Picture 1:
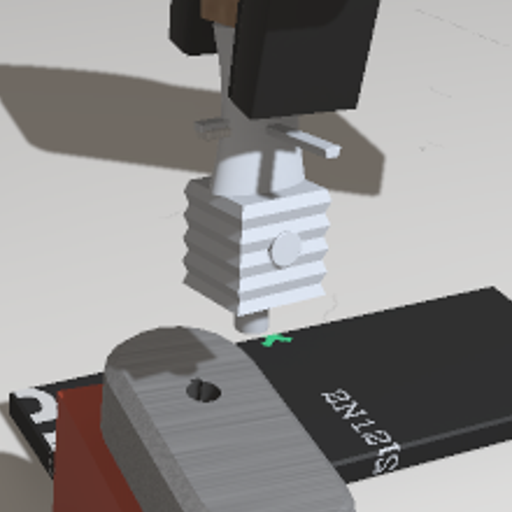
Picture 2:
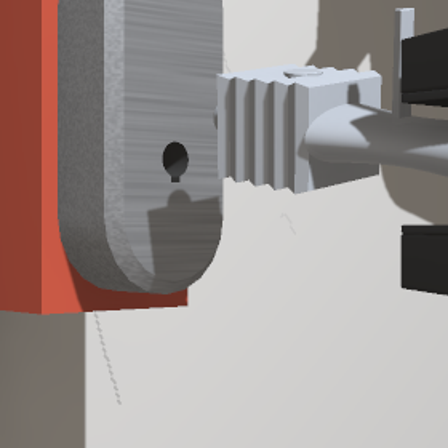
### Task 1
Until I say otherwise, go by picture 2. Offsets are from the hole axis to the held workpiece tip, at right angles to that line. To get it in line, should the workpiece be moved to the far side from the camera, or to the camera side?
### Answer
To the far side from the camera, 2.6 mm.
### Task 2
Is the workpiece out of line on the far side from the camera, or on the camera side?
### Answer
On the camera side, 2.6 mm.
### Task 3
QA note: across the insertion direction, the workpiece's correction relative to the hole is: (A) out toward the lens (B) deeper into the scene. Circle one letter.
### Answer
B
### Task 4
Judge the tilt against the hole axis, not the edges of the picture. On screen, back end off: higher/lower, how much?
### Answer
Lower, 10°
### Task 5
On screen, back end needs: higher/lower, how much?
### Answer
Higher, 10°
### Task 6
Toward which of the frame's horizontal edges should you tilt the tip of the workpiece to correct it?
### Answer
Toward the bottom edge
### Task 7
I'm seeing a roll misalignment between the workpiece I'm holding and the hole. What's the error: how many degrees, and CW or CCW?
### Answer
10° CCW
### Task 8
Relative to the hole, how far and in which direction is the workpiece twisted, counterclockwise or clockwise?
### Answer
It's twisted 10° counterclockwise.
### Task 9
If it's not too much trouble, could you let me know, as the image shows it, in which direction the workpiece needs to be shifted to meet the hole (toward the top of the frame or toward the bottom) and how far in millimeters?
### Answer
Toward the bottom of the frame, 4.7 mm
